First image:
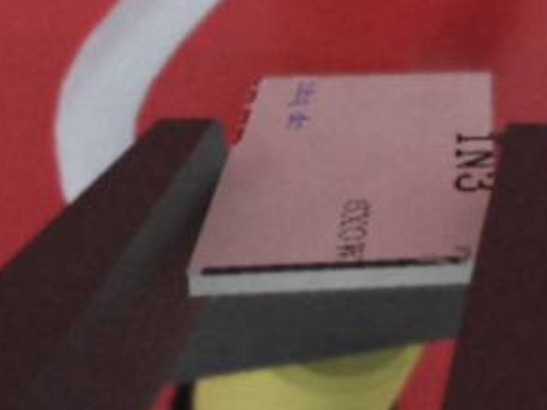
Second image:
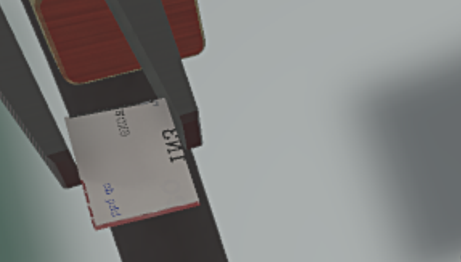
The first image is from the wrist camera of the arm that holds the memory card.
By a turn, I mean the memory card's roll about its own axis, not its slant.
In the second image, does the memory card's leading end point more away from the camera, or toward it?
Toward
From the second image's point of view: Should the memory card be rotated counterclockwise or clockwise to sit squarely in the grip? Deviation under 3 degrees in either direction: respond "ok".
ok
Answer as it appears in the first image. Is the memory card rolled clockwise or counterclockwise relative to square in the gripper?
Clockwise
